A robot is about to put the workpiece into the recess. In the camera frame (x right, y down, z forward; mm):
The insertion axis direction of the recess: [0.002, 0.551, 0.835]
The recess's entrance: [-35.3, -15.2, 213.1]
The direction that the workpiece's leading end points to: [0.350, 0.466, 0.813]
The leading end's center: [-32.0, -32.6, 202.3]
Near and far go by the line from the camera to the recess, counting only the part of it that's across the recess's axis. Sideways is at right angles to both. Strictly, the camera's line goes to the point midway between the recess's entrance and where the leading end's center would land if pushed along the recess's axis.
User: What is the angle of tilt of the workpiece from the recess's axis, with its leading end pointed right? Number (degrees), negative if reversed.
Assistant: 21

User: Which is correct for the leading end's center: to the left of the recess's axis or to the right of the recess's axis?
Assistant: right

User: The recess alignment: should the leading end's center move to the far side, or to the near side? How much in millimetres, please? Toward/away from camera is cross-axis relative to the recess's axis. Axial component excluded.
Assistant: near side, 8 mm
